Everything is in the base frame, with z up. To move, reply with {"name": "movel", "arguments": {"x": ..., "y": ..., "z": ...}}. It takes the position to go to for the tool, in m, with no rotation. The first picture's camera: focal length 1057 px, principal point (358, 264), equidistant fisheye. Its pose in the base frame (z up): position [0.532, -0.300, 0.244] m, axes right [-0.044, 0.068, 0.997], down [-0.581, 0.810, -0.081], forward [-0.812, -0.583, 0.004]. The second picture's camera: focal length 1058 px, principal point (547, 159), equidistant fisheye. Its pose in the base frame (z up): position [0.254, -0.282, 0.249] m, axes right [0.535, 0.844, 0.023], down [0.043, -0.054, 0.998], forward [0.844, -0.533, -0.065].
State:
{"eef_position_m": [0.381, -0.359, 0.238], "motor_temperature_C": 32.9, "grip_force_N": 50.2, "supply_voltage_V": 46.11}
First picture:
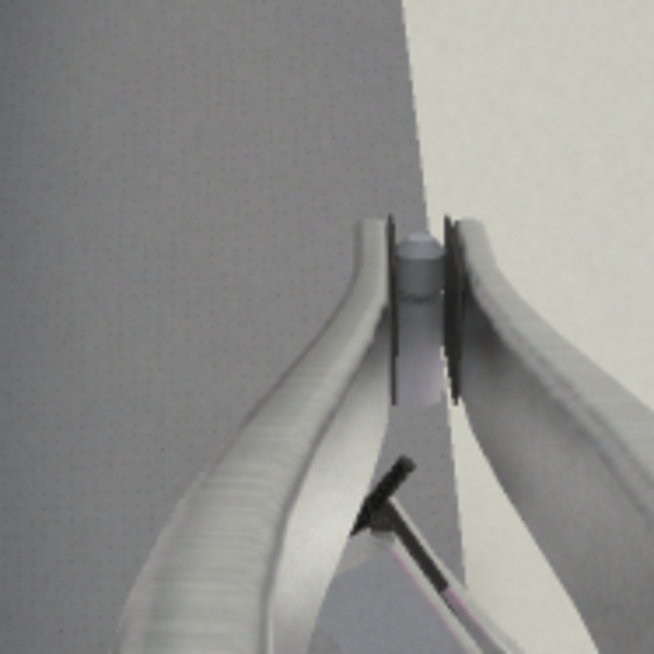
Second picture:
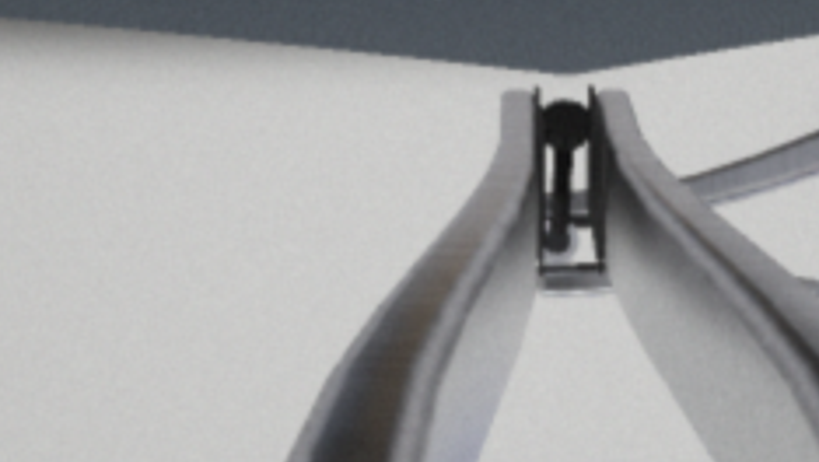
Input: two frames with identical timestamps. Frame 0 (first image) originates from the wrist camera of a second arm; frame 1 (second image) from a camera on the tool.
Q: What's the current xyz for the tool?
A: [0.381, -0.359, 0.238]
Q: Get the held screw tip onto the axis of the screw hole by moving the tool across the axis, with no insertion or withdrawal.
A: {"name": "movel", "arguments": {"x": 0.381, "y": -0.359, "z": 0.239}}
